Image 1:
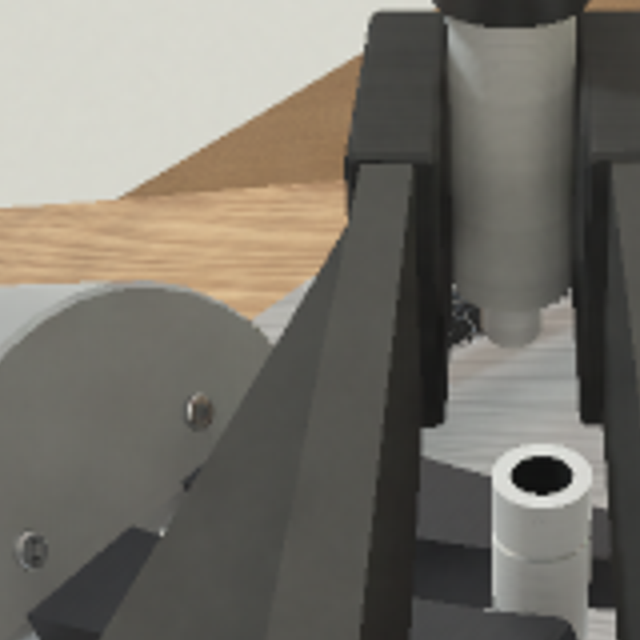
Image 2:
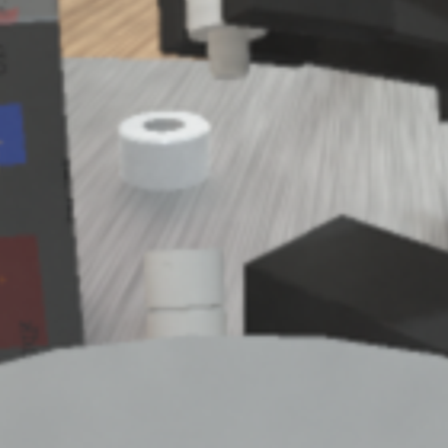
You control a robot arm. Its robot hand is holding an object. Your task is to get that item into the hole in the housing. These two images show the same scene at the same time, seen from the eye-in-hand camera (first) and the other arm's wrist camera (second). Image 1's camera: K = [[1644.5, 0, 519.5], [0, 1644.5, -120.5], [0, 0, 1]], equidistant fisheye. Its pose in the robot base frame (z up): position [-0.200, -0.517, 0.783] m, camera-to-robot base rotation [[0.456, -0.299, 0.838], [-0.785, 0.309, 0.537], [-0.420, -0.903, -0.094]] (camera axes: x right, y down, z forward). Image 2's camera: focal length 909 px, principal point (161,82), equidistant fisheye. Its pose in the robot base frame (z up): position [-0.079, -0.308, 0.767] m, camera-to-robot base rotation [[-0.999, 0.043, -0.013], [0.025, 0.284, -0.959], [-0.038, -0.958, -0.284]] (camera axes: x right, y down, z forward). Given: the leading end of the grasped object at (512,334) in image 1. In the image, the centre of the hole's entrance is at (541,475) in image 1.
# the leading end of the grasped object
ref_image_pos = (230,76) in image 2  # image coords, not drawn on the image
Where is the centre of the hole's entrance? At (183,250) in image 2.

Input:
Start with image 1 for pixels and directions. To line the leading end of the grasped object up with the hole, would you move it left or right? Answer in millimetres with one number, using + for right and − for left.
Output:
+3
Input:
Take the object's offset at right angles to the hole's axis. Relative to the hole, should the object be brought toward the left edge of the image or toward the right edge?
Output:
It should be brought toward the right edge.
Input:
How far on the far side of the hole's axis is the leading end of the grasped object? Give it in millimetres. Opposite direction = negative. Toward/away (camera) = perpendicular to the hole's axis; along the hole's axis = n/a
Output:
-7
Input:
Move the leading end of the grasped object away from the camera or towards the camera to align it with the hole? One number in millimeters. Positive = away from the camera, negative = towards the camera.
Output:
+7
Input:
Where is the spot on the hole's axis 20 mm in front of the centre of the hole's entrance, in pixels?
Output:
(543,317)
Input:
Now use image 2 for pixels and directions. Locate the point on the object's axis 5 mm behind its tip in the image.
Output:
(227,40)
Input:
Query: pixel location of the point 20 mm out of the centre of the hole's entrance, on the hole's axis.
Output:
(176,99)
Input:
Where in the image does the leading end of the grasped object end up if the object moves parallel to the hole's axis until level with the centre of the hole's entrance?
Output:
(239,247)
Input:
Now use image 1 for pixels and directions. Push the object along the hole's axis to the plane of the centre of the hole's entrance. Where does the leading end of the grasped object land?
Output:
(513,519)
